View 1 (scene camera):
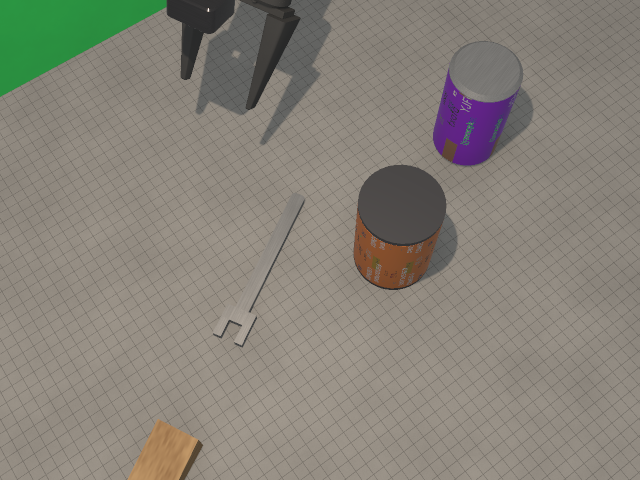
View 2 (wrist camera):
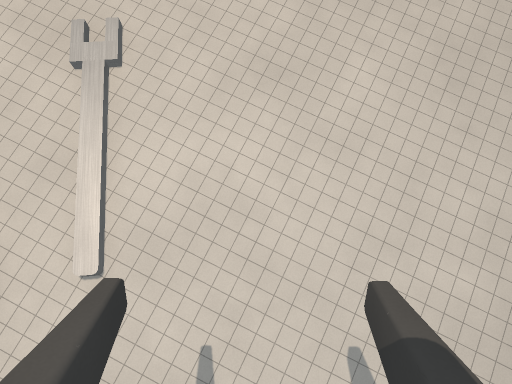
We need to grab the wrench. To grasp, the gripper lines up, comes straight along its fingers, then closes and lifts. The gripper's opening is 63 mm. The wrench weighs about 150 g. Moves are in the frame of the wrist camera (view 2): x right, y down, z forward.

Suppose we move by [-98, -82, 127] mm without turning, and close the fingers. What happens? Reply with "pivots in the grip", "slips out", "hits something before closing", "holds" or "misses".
holds
